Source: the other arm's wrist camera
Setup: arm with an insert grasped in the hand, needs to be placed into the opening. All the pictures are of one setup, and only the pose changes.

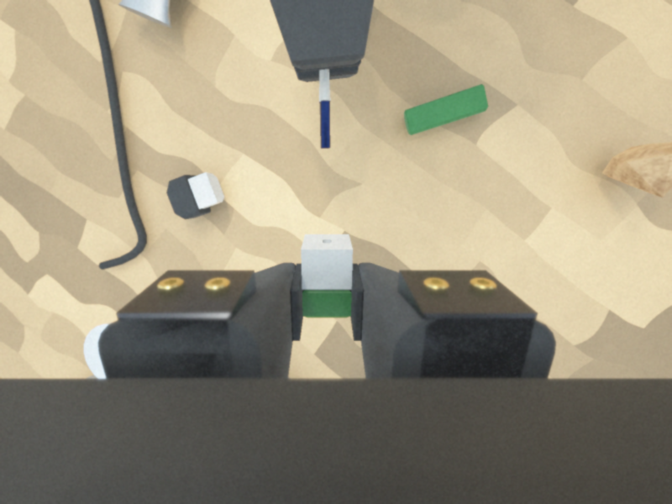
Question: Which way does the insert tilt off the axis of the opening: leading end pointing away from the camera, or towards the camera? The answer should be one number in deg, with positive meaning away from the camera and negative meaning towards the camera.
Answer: -2
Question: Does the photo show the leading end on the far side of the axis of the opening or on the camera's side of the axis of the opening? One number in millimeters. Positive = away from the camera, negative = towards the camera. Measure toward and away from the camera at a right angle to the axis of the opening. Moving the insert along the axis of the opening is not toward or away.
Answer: -4.6

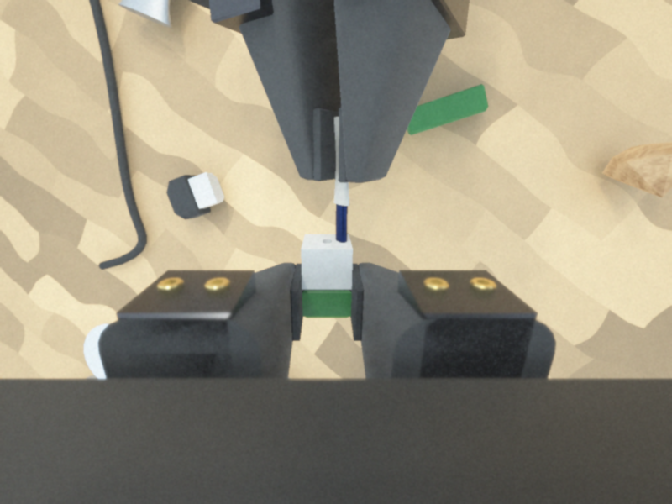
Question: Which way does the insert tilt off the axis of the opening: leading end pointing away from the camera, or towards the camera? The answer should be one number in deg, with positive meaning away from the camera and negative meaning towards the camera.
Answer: 1
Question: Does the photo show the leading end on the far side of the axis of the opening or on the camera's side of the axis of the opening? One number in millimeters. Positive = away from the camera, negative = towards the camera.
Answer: -0.2

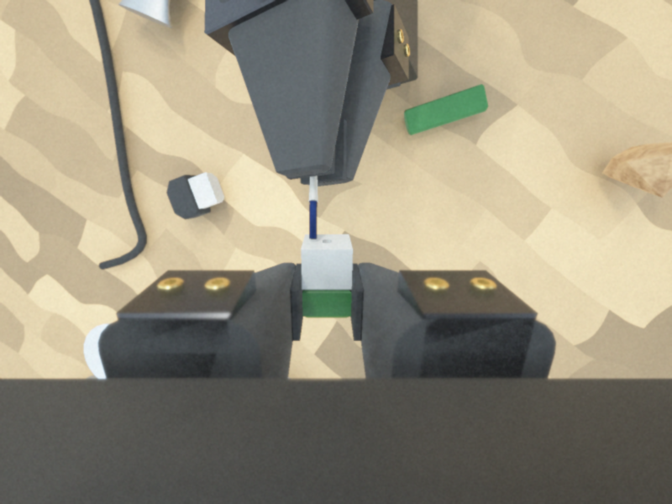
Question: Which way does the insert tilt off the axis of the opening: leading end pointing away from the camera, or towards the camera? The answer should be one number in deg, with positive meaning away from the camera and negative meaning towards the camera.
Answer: -19
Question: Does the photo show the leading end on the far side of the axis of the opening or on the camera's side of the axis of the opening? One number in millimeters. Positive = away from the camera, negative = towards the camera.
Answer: 0.0

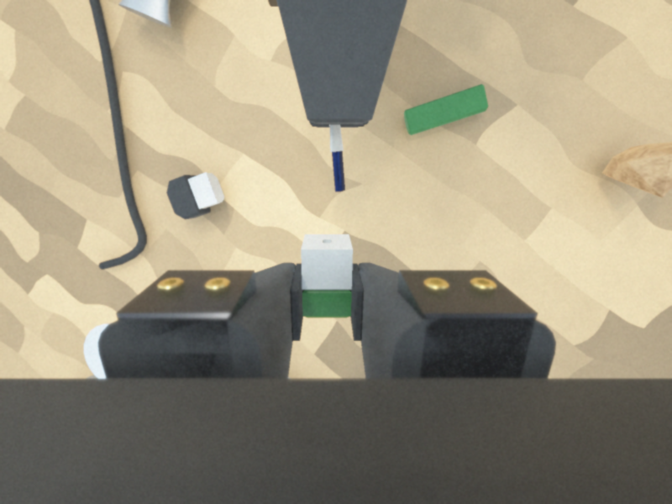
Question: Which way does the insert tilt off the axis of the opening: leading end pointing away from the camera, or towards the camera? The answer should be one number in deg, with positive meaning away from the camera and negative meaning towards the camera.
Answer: 0
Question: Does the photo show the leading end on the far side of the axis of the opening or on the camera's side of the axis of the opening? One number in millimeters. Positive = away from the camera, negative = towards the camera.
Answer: 2.5
